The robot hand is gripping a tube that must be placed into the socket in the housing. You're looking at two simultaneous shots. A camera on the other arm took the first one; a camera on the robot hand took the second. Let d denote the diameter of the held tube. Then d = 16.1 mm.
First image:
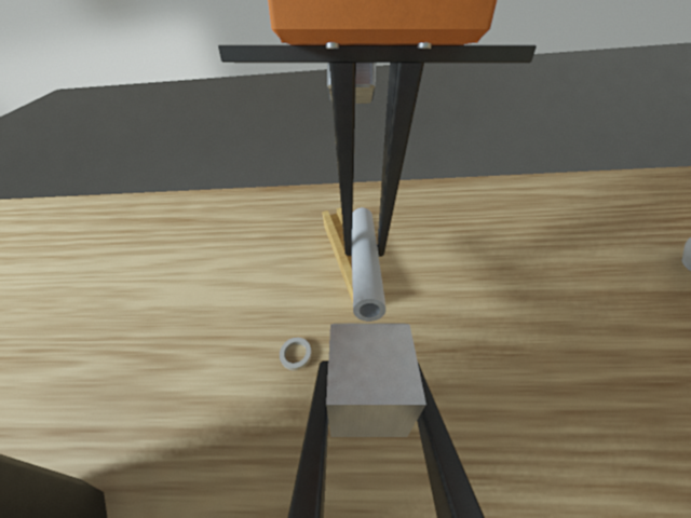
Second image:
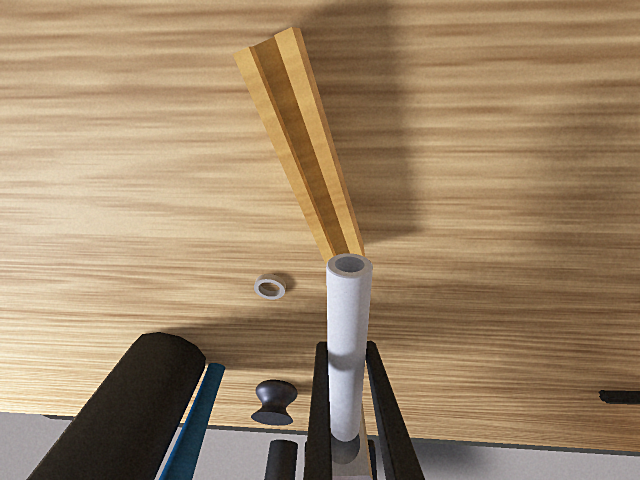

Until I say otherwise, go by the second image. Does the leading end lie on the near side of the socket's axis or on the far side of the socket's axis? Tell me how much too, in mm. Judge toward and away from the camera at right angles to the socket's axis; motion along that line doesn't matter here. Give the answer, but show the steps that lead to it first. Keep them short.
The second image: leading end at (344, 423), socket at (341, 440)
The first image: leading end at (369, 310), socket at (369, 342)
Let g be the gap along the axis, d the offset away from the second image's camera, and s the offset to the right in the second image
s ≈ 1.1 mm
In the second image it looks 7.0 mm out along the axis: 0.3 g + 0.95 d - 0.01 s = 7.0
In the first image it looks 14.8 mm out along the axis: 0.87 g - 0.49 d + 0.01 s = 14.8
Solving: g = 18.0 mm, d = 1.7 mm
Answer: far side, 1.7 mm
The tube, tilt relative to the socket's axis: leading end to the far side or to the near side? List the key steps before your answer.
If it were straight, the tube would be seen about 20° from end-on
It's seen about 27° from end-on
Its tail end leans 27 - 20 = 7° to the far side, so its leading end points to the near side
Answer: near side
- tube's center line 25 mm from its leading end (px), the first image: (366, 277)
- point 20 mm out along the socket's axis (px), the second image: (341, 425)
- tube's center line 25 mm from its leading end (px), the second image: (345, 393)
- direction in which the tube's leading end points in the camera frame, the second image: [0.02, 0.89, 0.45]
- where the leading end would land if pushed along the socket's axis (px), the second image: (343, 437)
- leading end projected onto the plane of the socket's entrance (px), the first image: (372, 344)
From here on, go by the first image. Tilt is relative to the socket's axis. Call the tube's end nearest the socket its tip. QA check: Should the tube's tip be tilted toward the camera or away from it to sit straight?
The tip should be tilted 7° away from the camera.
